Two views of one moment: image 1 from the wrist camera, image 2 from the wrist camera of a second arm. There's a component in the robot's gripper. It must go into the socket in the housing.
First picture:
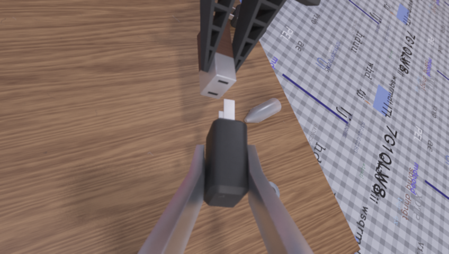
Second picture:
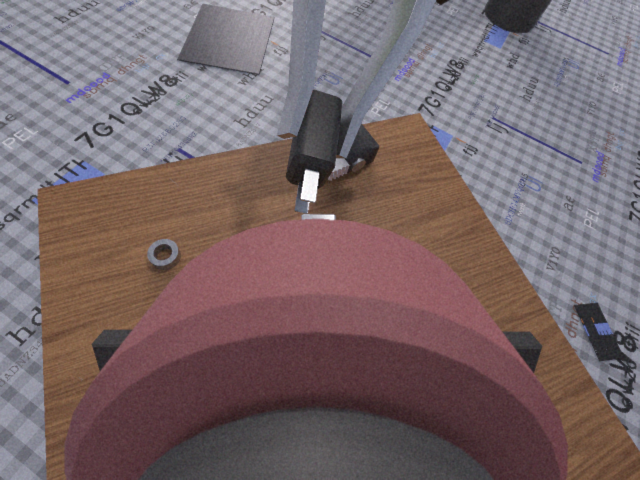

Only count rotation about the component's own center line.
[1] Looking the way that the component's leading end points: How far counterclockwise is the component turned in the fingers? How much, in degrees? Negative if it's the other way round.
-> -14.4
